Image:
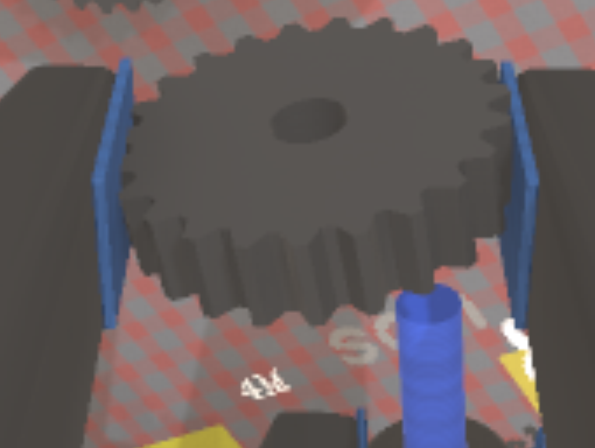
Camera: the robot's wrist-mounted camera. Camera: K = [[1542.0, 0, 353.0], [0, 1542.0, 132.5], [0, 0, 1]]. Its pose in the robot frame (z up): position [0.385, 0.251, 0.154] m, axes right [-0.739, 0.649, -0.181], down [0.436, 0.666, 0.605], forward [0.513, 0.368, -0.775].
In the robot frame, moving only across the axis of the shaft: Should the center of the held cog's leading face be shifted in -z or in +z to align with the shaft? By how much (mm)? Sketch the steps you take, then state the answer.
Move right ≈ 7.6 mm, along [-0.77, 0.60, -0.21]
Move away from the camera ≈ 0.2 mm, along [0.22, -0.06, -0.97]
z: 7.6 × -0.21 + 0.2 × -0.97 = -1.8 mm
Answer: -z, 1.8 mm
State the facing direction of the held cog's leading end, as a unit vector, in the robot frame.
[0.53, 0.85, 0.04]
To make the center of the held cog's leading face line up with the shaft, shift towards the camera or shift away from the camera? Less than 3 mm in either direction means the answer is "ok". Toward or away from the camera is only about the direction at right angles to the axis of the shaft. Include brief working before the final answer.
Leading end at [323, 196], shaft at [428, 303]
Gap along the axis ≈ 11.2 mm
Pushed straight on, it lands at [334, 311]
Its miss has a component of 1.4 px towards the camera
Scale that way ≈ 7.78 px/mm
Offset = 1.4 / 7.78 = 0.2 mm
Answer: ok
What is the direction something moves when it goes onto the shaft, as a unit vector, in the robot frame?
[0.59, 0.80, 0.09]
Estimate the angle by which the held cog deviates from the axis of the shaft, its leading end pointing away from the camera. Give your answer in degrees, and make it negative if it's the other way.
2
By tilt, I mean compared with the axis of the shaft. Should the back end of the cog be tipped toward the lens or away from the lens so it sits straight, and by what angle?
Away from the lens, 2°
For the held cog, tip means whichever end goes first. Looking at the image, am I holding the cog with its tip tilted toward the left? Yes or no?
No
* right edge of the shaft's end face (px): [461, 301]
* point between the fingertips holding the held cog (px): [316, 129]
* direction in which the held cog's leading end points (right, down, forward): [0.15, 0.82, 0.55]
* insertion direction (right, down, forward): [0.06, 0.85, 0.53]
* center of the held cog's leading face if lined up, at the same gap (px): [422, 188]
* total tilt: 5°
